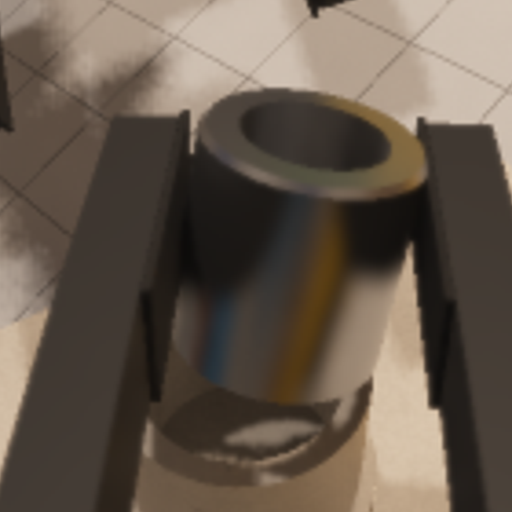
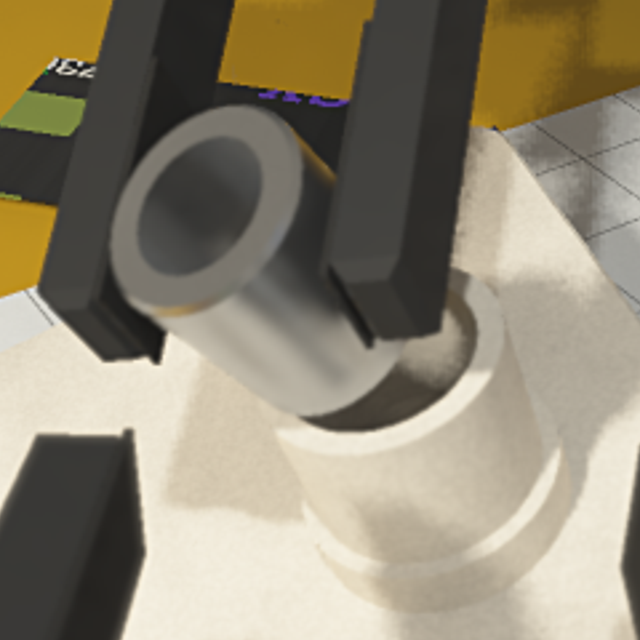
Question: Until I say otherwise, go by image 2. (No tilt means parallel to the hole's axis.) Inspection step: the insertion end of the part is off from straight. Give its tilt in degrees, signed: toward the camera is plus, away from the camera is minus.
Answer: -11°
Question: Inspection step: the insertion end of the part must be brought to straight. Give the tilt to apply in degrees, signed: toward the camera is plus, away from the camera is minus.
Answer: 11°
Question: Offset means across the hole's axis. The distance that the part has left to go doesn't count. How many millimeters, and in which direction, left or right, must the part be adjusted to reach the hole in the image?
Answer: 3.4 mm, right
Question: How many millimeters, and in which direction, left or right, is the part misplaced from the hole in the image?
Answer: 3.4 mm, left
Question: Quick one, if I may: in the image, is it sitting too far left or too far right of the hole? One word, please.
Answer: left
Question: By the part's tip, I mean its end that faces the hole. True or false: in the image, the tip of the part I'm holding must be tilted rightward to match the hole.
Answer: False
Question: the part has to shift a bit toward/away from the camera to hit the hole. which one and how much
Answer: toward, 1.3 mm
